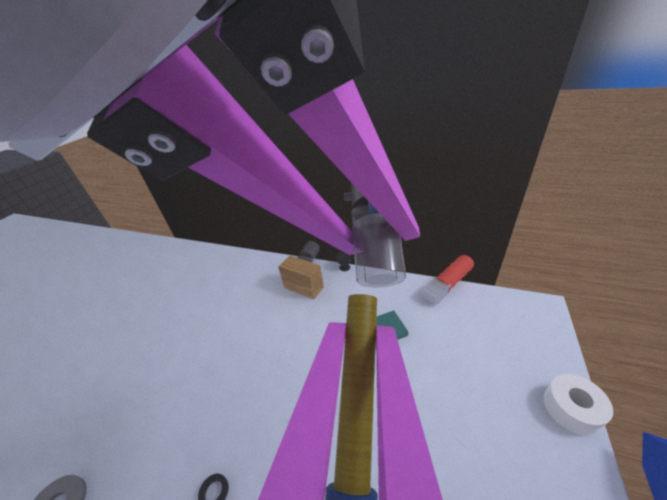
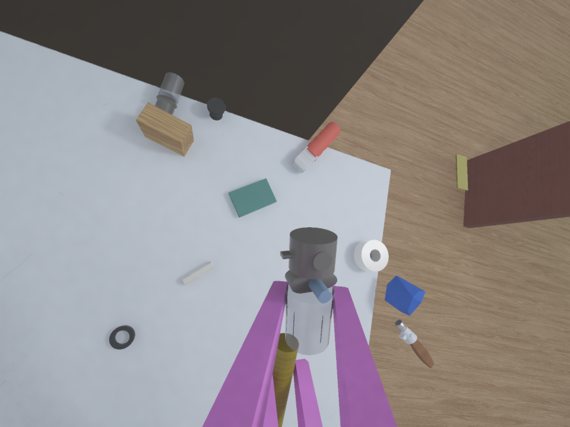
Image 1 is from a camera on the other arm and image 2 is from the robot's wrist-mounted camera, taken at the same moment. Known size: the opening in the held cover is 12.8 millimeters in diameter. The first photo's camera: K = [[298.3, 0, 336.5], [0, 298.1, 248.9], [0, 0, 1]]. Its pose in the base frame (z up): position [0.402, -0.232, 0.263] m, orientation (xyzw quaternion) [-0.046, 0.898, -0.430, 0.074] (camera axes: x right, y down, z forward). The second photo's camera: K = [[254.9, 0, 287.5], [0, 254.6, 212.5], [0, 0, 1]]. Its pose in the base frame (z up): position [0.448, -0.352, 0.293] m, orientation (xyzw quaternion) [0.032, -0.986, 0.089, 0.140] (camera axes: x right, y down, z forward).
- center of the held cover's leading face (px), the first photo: (381, 279)
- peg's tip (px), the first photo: (362, 298)
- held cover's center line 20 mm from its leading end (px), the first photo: (376, 235)
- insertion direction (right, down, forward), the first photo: [-0.09, 0.91, -0.41]
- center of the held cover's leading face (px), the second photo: (306, 337)
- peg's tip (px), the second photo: (286, 342)
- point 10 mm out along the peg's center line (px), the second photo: (289, 324)
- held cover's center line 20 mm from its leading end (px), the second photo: (309, 298)
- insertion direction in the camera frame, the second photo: [-0.16, 0.95, 0.25]
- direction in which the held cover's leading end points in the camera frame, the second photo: [-0.03, 0.96, 0.27]
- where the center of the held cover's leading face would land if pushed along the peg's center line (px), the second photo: (304, 349)
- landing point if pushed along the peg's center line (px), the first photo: (380, 295)

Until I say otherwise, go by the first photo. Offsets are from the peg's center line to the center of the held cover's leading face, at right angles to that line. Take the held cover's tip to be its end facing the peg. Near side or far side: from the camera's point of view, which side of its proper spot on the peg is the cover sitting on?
Near side

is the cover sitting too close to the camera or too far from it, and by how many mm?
too close to the camera, 5 mm

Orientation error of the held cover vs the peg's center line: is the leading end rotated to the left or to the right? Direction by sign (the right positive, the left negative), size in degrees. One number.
7

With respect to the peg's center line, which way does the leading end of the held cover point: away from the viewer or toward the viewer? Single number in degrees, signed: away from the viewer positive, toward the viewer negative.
-1

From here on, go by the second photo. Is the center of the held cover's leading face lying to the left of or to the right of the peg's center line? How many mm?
right, 9 mm

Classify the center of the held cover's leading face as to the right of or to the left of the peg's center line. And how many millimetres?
right, 9 mm
